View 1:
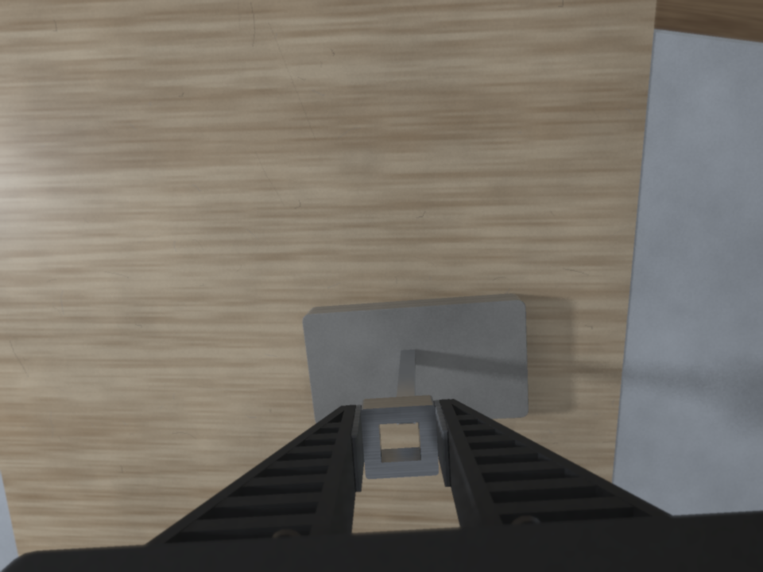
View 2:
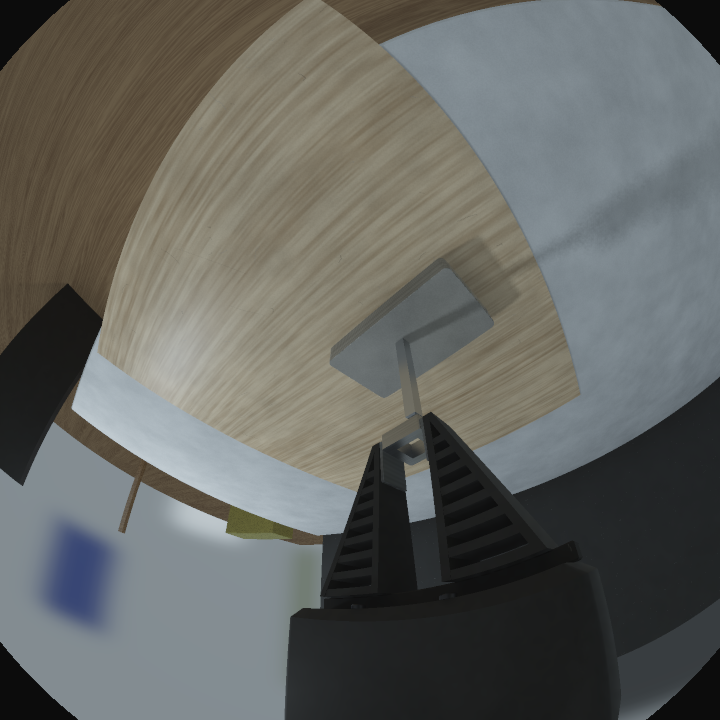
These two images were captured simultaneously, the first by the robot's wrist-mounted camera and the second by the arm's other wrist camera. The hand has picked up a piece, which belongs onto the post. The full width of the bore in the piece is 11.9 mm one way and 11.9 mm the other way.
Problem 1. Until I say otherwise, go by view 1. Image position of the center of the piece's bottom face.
(399,430)
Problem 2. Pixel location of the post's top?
(405,416)
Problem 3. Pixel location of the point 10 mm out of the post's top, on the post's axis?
(405,432)
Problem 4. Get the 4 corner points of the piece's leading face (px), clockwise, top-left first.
(361,398), (432,394), (436,461), (366,465)
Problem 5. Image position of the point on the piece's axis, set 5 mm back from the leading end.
(399,437)
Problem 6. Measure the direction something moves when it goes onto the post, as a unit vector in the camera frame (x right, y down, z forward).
[0.07, -0.20, 0.98]
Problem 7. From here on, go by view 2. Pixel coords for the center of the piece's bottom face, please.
(413,434)
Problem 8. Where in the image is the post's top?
(414,418)
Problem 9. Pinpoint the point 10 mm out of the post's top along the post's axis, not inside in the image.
(416,435)
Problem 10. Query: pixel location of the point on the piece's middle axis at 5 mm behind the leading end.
(414,442)
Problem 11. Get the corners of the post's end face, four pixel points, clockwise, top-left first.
(407,418), (414,414), (420,417), (413,422)
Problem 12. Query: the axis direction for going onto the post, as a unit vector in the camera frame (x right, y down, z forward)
[-0.01, -0.68, 0.73]
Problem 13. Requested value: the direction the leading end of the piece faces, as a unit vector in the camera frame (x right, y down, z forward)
[0.00, -0.60, 0.80]
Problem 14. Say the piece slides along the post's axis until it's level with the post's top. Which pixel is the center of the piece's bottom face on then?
(411,419)
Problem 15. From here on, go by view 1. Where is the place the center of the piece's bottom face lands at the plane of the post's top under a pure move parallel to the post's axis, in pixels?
(400,416)
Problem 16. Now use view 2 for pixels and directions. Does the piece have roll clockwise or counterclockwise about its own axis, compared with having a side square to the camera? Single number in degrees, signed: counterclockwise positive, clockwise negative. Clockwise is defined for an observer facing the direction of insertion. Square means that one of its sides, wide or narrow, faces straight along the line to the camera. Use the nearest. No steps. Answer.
33
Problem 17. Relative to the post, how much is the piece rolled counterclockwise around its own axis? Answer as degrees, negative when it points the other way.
-1
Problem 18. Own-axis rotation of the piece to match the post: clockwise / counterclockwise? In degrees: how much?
Counterclockwise, 1 deg
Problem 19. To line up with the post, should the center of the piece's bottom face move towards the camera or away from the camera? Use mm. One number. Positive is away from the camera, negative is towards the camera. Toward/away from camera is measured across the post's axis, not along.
-1.0
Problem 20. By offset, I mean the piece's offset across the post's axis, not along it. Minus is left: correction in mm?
1.6 mm
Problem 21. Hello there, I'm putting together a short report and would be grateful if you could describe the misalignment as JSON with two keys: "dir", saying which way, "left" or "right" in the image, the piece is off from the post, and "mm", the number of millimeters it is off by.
{"dir": "left", "mm": 1.6}
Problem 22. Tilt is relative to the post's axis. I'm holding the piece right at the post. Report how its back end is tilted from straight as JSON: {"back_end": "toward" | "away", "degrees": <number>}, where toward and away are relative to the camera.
{"back_end": "toward", "degrees": 6}
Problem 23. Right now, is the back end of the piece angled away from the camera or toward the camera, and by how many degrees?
Toward the camera, 6 degrees
